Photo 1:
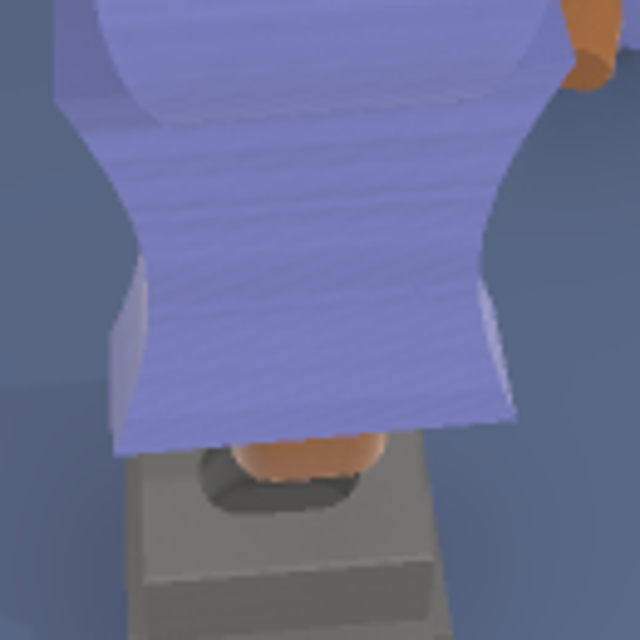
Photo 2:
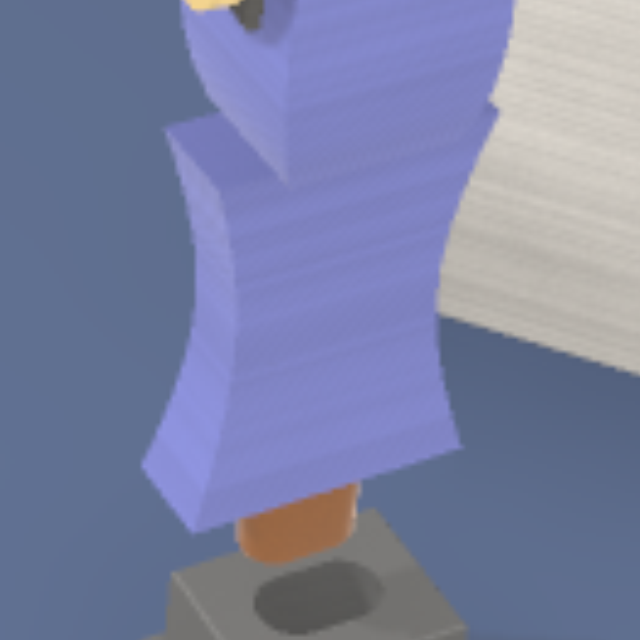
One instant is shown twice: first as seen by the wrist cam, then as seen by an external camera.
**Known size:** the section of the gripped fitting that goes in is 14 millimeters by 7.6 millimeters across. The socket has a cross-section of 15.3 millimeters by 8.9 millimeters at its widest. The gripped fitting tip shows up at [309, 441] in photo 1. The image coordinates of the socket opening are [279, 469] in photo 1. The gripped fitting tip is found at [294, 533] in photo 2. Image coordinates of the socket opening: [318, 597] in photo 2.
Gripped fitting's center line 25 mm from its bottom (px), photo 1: [309, 284]
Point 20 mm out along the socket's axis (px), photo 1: [276, 348]
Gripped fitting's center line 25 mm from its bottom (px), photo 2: [311, 356]
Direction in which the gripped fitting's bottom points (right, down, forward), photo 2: [-0.03, 0.88, 0.48]
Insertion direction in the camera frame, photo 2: [-0.04, 0.86, 0.50]
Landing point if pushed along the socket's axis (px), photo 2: [288, 589]
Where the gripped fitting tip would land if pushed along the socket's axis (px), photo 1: [309, 489]

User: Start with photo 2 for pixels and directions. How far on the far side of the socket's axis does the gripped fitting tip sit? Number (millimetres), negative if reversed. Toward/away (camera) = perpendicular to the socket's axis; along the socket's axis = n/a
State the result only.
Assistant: 0

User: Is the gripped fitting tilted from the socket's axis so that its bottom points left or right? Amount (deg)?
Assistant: 1 deg right

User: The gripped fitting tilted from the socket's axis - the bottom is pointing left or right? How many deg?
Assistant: 1 deg right

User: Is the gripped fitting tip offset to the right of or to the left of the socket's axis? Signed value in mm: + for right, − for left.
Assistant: -3

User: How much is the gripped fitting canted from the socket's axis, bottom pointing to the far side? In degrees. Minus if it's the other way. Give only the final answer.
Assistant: -2

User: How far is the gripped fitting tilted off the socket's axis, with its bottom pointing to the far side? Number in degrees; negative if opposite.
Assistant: -2

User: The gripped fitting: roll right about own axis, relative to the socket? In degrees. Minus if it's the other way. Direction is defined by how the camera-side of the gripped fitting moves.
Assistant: 1
